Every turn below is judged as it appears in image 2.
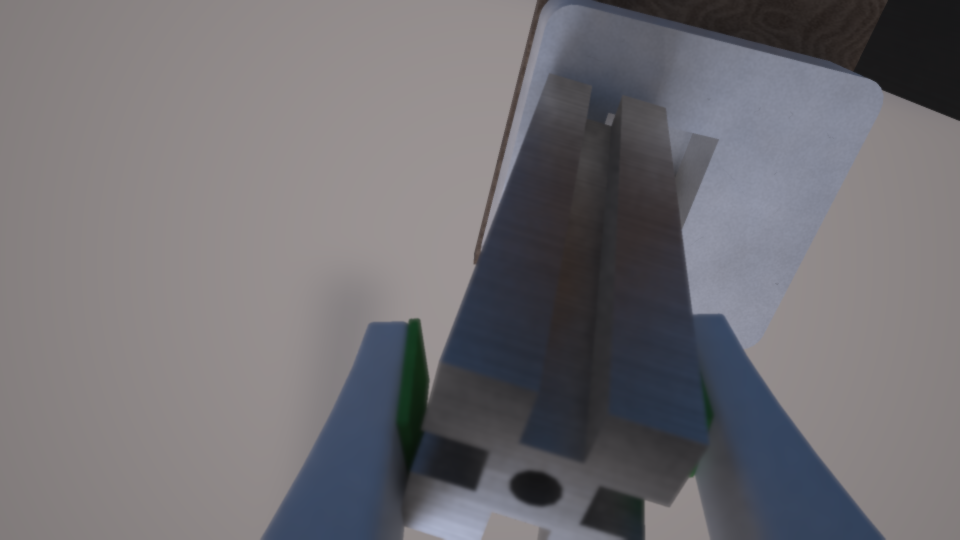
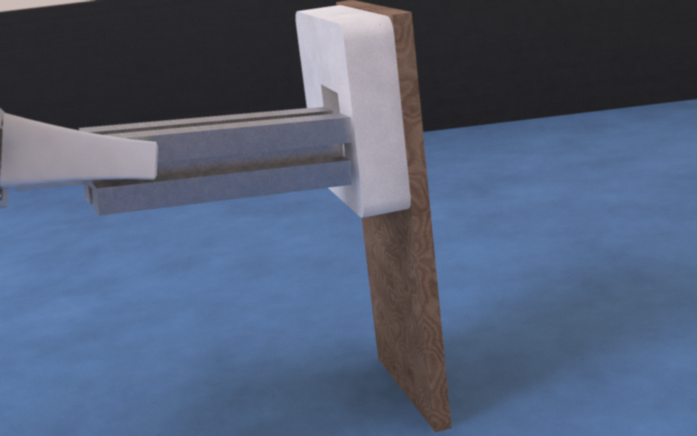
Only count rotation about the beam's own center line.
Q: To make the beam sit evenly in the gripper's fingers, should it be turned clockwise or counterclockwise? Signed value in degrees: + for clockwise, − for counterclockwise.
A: -16

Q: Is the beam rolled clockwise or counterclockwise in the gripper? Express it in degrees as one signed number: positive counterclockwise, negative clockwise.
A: -16
